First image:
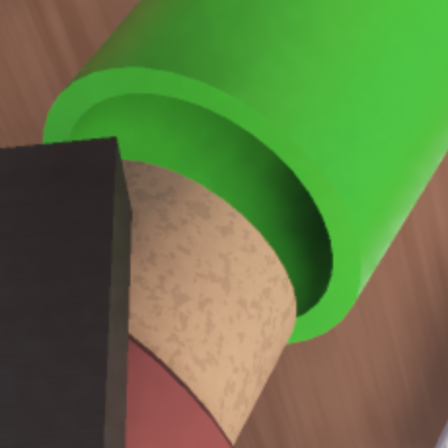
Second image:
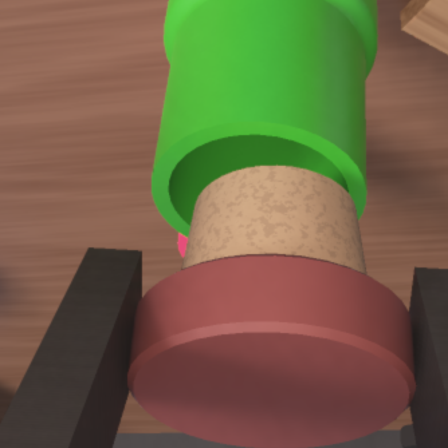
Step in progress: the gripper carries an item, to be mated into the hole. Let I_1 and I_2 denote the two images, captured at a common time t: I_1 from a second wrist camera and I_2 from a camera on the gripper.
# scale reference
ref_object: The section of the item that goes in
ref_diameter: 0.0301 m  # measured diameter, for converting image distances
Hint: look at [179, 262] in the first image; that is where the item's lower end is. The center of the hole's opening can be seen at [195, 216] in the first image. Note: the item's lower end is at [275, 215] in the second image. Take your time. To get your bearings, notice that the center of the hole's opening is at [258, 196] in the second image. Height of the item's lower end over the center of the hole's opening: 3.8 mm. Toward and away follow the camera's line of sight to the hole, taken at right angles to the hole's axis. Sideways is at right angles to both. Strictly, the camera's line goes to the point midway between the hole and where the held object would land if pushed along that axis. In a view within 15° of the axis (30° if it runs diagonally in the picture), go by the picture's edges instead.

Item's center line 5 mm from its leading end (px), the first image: [153, 296]
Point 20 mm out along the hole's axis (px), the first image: [93, 356]
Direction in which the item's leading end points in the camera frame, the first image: [0.54, -0.72, 0.44]
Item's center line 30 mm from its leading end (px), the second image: [270, 380]
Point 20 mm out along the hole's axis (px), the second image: [250, 295]
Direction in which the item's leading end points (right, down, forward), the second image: [0.04, -0.83, 0.56]
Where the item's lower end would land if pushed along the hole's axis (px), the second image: [276, 197]
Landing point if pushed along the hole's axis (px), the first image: [197, 237]
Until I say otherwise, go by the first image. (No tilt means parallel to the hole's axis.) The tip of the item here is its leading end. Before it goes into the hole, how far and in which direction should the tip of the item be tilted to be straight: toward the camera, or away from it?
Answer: 3° away from the camera
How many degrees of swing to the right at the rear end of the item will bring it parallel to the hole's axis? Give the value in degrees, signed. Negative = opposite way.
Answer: 1
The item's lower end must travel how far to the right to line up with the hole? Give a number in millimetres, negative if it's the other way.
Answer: -1.4
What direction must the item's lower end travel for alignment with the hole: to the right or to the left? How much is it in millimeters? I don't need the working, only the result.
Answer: Left, 1.4 mm
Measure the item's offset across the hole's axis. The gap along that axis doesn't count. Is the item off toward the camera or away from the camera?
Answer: away from the camera
